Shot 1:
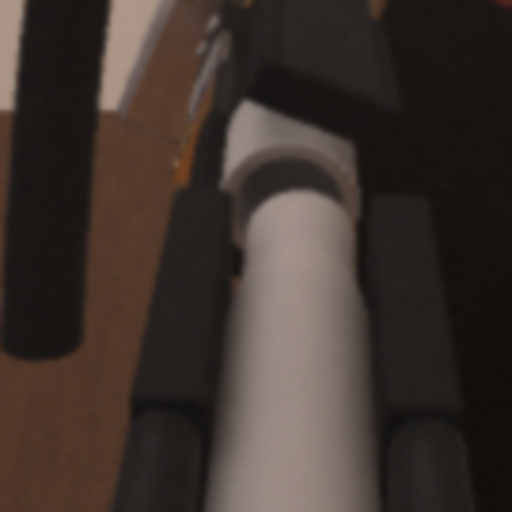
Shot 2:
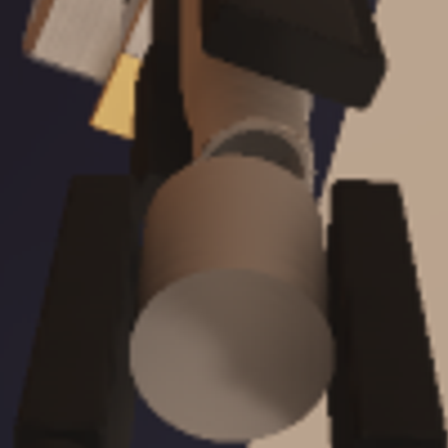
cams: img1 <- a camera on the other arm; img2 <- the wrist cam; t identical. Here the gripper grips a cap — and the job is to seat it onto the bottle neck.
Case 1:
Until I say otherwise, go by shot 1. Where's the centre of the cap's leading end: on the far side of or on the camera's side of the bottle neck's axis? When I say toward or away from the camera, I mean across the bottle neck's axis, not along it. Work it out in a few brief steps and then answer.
Shot 1: leading end at (289, 206), bottle neck at (300, 237)
Shot 2: leading end at (234, 233), bottle neck at (254, 174)
Let g be the gap along the axis, d the offset away from shot 1's camera, and s the offset to the right in shot 1
s ≈ -1.9 mm
In shot 1 it looks 4.6 mm out along the axis: 0.58 g - 0.81 d - 0.01 s = 4.6
In shot 2 it looks -3.3 mm across the axis (right is positive): -0.89 d + 0.46 s = -3.3
Solving: g = 11.7 mm, d = 2.7 mm
=> far side
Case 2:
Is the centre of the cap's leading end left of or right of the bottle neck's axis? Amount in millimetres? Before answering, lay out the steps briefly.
Leading end at (289, 206), bottle neck at (300, 237)
Gap along the axis ≈ 11.8 mm
Pushed straight on, it lands at (287, 251)
Its miss has a component of 12.5 px left
Scale that way ≈ 6.47 px/mm
Offset = 12.5 / 6.47 = 1.9 mm
=> left, 1.9 mm
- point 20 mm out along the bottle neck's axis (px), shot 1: (302, 165)
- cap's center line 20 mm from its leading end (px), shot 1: (290, 146)
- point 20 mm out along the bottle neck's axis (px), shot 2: (263, 269)
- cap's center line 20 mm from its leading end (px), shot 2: (232, 343)
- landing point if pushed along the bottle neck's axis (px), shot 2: (230, 179)
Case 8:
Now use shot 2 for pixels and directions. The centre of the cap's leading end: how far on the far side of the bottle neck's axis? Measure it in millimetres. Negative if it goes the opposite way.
0.5
